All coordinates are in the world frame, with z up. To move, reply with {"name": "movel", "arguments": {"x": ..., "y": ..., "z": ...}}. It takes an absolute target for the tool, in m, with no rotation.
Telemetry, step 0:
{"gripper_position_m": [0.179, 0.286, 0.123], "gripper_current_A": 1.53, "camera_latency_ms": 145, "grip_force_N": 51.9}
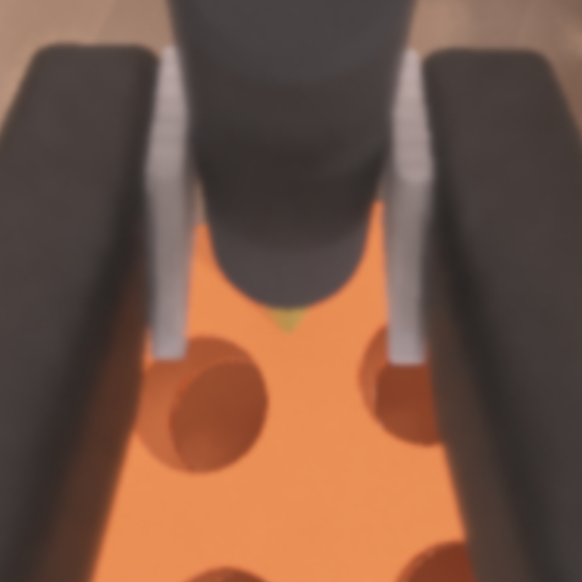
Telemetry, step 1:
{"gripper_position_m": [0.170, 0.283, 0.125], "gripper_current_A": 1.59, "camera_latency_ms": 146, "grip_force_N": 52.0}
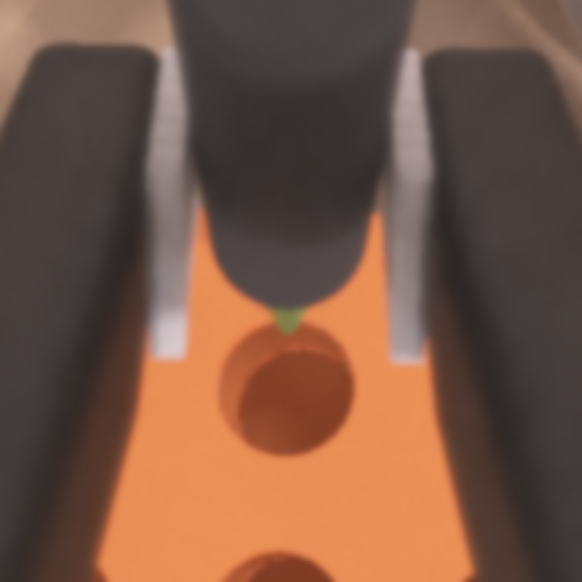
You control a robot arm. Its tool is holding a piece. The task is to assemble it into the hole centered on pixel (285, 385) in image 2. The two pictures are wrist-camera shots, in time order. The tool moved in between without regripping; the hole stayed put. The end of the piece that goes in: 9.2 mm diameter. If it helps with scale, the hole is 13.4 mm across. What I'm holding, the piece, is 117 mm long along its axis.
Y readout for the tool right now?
0.283 m
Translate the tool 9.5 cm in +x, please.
{"name": "movel", "arguments": {"x": 0.265, "y": 0.283, "z": 0.125}}
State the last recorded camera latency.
146 ms
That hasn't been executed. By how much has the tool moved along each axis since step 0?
[-0.009, -0.003, 0.002]
